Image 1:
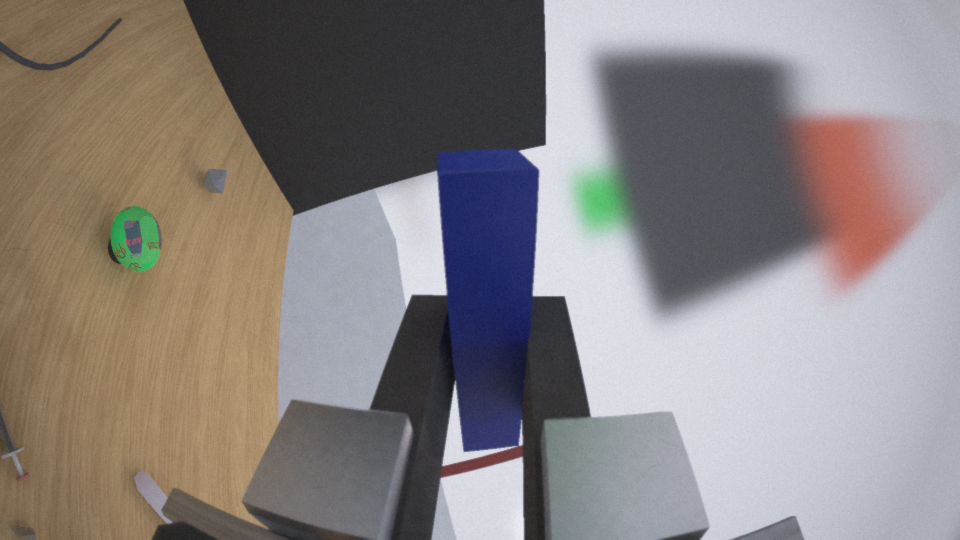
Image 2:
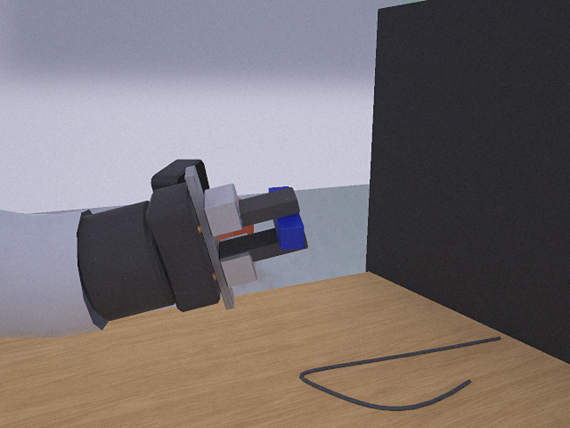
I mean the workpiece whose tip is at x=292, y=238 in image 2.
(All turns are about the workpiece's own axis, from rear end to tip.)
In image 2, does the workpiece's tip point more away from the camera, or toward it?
toward
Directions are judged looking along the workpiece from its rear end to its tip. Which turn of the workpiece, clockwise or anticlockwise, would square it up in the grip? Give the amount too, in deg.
10° clockwise
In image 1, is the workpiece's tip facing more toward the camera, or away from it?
away
